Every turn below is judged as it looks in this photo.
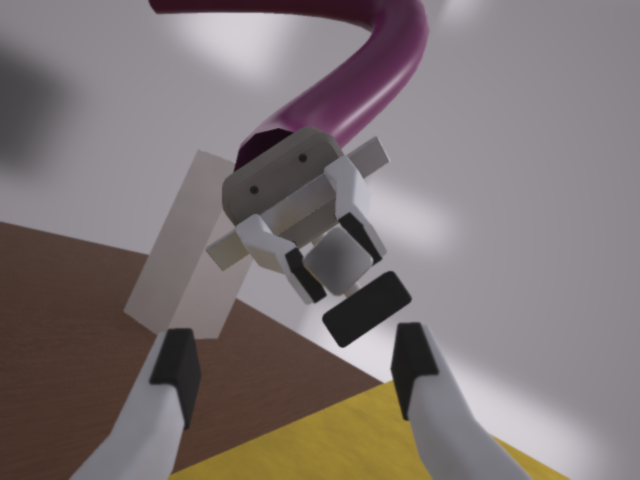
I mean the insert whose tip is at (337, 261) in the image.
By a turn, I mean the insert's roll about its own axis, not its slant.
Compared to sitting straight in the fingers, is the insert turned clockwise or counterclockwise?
counterclockwise
